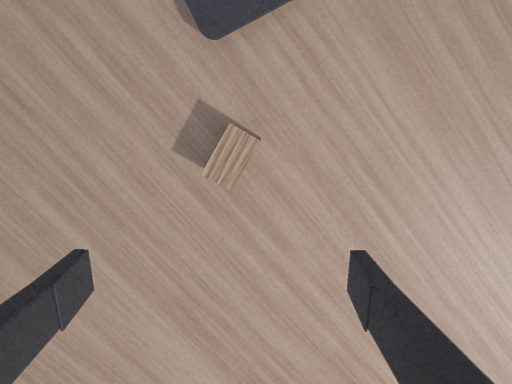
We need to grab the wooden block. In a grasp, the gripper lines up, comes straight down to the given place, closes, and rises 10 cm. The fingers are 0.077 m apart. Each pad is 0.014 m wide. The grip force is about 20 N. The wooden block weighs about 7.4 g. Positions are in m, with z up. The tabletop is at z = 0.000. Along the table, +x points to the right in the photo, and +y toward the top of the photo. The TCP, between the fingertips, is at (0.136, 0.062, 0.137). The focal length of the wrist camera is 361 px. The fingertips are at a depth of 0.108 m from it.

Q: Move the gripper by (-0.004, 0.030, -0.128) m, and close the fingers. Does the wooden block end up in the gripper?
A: No.

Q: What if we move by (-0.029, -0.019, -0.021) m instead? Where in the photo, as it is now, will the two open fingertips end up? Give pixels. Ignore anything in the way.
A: (43, 287) and (251, 287)

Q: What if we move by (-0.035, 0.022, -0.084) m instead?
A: (88, 146) and (241, 147)

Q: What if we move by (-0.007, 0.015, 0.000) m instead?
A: (59, 224) and (327, 225)

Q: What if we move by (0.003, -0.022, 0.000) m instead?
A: (111, 332) and (353, 332)
